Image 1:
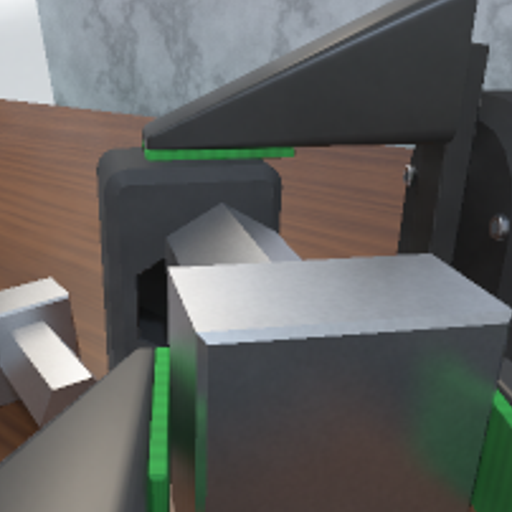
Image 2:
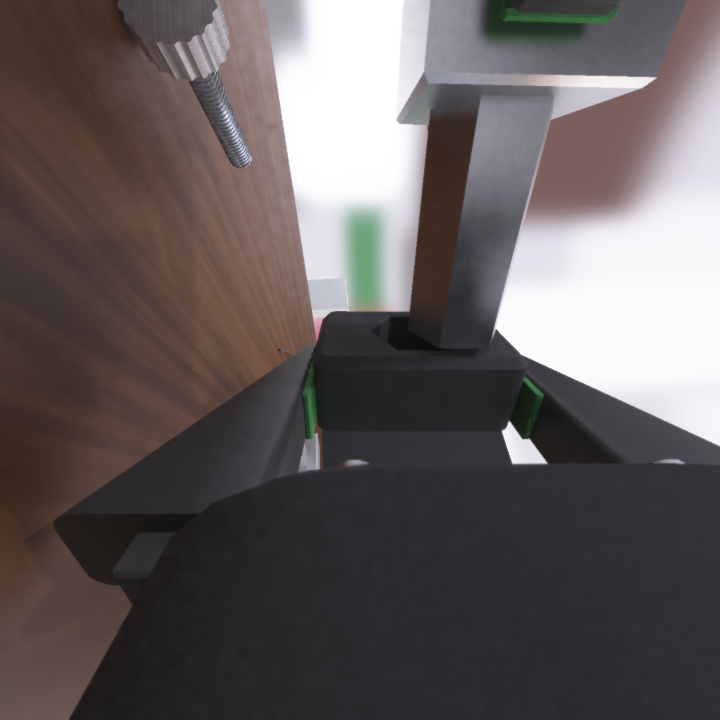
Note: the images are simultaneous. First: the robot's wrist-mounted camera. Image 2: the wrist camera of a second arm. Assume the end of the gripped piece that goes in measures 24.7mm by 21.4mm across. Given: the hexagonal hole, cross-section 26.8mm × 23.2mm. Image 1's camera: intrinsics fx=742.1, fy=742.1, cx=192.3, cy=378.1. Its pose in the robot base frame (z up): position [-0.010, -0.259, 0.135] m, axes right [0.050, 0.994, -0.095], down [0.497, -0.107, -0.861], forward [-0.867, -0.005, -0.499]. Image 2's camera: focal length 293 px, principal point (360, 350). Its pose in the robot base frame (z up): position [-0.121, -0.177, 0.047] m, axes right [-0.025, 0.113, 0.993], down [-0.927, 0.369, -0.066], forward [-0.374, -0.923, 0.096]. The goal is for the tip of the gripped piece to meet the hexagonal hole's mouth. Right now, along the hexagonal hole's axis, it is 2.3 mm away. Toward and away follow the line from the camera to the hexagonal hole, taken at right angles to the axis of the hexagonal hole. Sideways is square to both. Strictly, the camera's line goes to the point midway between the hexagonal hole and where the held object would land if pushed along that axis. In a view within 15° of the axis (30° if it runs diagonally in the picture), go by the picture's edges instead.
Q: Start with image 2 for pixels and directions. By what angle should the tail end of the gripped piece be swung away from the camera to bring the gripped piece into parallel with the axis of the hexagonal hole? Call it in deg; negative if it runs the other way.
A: 0
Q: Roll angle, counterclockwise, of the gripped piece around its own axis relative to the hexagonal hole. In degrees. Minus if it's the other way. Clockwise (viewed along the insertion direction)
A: 0
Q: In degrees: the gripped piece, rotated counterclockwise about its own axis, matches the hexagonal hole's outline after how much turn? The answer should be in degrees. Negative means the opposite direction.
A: 0
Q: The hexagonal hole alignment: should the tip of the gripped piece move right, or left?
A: Left
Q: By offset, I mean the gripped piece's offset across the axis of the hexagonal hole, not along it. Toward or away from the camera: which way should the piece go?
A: Away from the camera
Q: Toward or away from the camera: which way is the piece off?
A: Toward the camera
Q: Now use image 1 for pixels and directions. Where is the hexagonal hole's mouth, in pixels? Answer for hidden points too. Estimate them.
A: (196, 304)
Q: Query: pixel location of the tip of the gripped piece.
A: (220, 265)
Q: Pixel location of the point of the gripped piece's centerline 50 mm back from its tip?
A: (295, 383)
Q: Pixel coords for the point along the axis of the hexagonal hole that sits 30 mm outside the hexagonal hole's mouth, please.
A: (229, 370)
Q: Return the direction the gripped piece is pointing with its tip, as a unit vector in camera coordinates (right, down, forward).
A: [-0.17, -0.46, 0.87]
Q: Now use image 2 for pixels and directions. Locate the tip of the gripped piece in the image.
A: (451, 330)
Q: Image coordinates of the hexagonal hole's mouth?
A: (416, 330)
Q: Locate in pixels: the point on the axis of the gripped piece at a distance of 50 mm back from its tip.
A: (493, 99)
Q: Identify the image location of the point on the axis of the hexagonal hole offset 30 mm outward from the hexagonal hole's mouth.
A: (429, 220)
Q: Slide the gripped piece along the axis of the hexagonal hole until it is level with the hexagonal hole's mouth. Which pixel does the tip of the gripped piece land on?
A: (450, 337)
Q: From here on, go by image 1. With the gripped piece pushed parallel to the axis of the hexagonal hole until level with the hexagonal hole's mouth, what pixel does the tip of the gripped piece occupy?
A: (218, 261)
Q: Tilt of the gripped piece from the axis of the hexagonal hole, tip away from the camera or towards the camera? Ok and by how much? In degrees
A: 0 degrees
